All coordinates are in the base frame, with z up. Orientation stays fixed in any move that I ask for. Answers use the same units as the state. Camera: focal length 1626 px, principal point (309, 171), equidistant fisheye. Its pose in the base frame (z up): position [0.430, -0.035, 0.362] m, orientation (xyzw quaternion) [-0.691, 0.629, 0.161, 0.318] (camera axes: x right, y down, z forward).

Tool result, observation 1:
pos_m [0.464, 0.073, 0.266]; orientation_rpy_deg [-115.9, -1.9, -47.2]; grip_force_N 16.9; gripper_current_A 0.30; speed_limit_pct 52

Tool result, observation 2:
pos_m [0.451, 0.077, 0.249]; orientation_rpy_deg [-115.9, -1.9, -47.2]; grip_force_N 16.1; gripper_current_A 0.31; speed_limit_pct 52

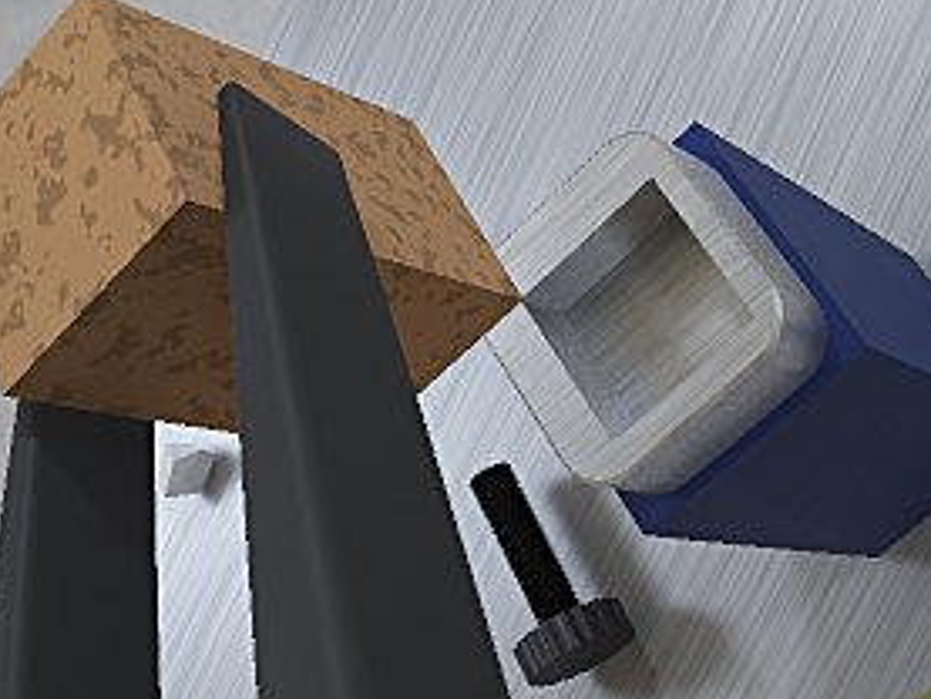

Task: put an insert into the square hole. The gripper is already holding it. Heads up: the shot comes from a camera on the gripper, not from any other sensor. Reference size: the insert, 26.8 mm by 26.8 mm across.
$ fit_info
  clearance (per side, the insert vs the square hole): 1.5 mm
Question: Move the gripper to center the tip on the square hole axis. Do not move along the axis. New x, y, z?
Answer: [0.461, 0.088, 0.249]
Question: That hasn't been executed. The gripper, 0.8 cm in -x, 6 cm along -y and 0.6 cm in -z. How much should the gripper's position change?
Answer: [-0.008, -0.060, -0.006]
